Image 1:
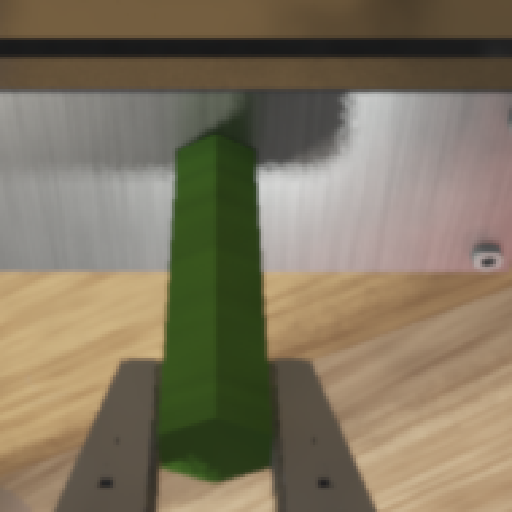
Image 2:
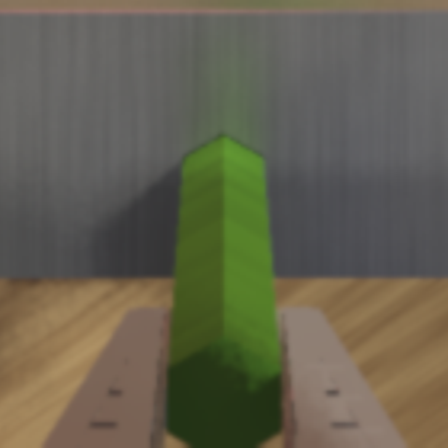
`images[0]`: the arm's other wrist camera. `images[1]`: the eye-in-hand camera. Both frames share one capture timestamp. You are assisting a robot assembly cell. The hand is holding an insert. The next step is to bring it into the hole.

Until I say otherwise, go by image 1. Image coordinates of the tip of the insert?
[216, 167]

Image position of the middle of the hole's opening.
[216, 166]

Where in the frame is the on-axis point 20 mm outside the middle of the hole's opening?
[216, 276]

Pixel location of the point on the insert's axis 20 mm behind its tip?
[215, 276]

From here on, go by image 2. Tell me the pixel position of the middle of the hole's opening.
[223, 180]

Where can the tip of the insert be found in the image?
[223, 181]

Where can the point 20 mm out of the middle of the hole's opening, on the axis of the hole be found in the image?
[223, 264]

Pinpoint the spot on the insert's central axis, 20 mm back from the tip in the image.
[223, 265]

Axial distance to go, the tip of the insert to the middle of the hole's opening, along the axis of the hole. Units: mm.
0 mm

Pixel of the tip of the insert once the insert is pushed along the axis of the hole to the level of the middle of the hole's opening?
[223, 180]

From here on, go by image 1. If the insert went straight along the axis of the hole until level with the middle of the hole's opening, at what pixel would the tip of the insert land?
[216, 166]

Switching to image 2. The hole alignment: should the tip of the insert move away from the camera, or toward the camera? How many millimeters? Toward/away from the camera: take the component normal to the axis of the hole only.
0 mm

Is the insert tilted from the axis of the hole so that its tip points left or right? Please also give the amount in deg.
0 deg

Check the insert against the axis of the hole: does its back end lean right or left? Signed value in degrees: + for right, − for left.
0
